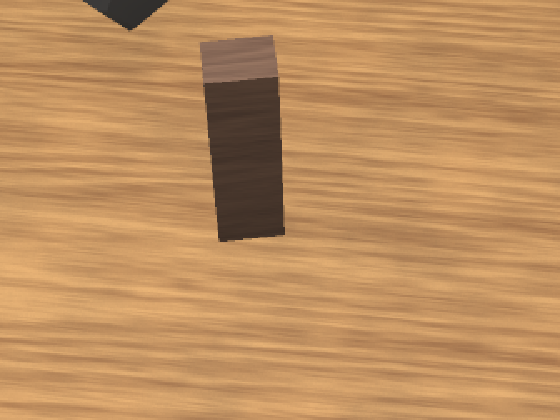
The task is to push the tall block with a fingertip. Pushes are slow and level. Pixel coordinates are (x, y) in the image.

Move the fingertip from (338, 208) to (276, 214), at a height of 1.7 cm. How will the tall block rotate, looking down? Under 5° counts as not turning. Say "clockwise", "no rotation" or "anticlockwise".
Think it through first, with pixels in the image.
In the image, it goes mostly left.
The center of mass is at (244, 144). Projected to the push's height, it's at (248, 198).
The push's line passes below the center of mass.
Pushing left, below the center of mass, turns it clockwise.
Answer: clockwise
